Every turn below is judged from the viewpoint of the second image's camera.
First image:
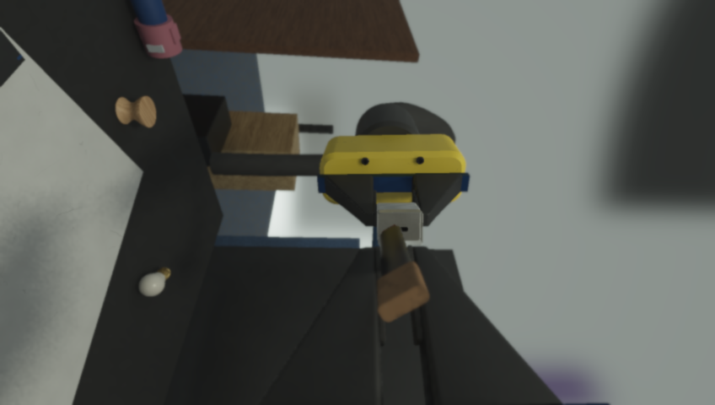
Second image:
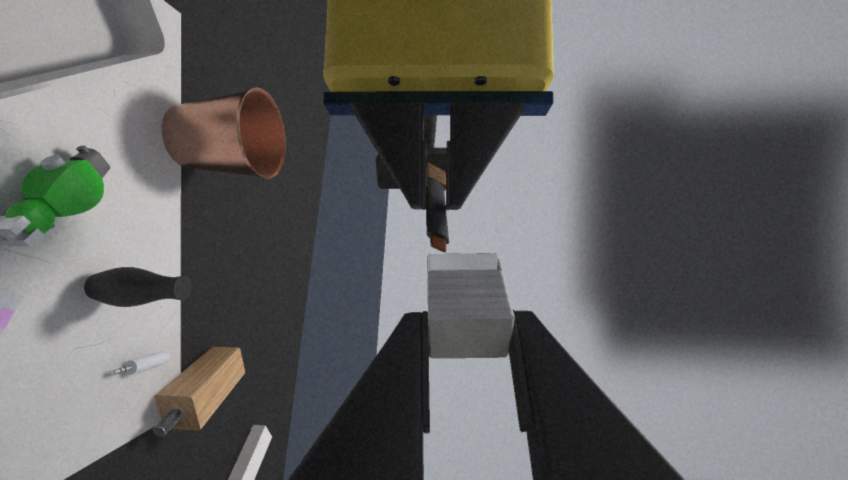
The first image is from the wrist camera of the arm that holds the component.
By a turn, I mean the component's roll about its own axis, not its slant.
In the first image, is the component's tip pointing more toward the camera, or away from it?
Away
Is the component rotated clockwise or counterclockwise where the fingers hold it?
Clockwise
